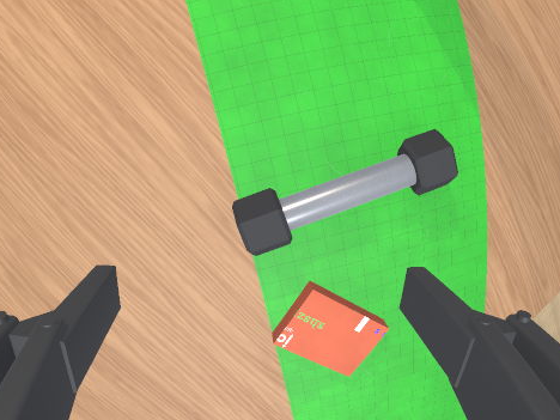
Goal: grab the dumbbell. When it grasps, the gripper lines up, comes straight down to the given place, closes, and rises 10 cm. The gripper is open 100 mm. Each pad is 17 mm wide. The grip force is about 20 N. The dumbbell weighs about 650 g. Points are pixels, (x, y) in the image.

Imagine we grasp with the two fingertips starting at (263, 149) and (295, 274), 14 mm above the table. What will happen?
It swings in the fingers, since they grip too far from its center of mass.
